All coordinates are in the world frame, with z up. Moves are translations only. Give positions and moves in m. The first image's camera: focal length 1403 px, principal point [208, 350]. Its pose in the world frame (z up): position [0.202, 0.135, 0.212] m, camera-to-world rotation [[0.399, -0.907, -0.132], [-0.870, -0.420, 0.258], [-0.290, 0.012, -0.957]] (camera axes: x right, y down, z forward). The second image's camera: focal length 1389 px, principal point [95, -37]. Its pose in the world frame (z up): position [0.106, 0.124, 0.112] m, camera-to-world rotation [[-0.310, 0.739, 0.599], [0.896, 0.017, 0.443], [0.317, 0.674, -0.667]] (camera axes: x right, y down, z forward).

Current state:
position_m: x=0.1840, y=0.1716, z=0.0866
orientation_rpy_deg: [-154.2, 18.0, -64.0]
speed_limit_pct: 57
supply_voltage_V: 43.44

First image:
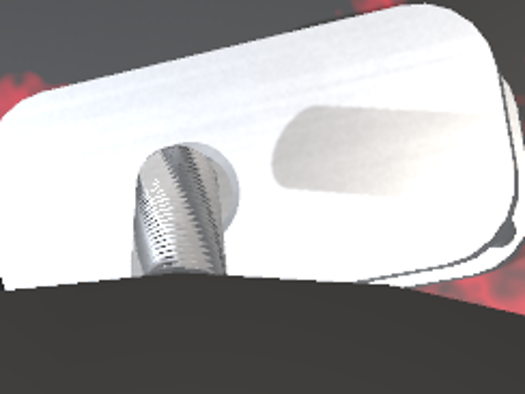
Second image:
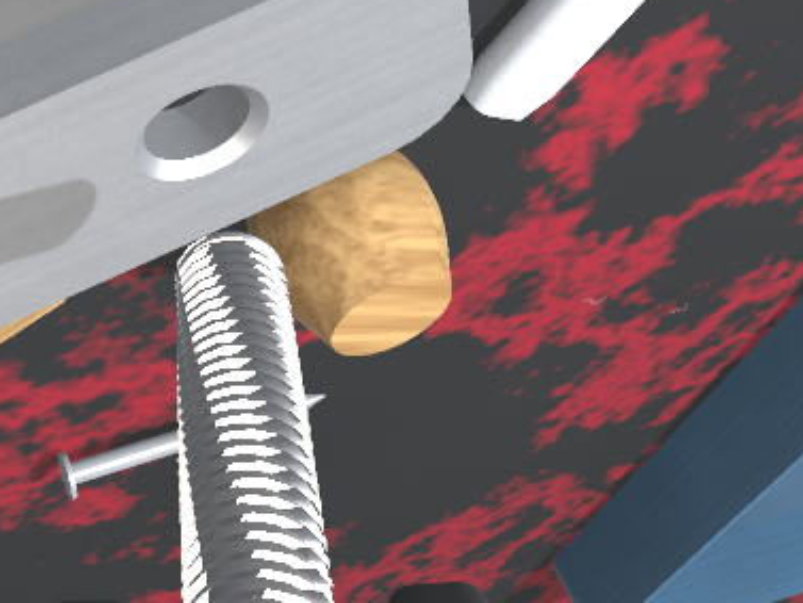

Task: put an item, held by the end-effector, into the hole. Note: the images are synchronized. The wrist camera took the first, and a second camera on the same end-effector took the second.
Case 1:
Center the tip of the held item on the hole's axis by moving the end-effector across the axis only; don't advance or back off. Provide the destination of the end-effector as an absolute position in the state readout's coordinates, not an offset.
x=0.1827, y=0.1747, z=0.0866
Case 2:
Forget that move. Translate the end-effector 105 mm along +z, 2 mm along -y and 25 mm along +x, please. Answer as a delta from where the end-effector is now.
x=0.0250, y=-0.0020, z=0.1050
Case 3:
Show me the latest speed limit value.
57%
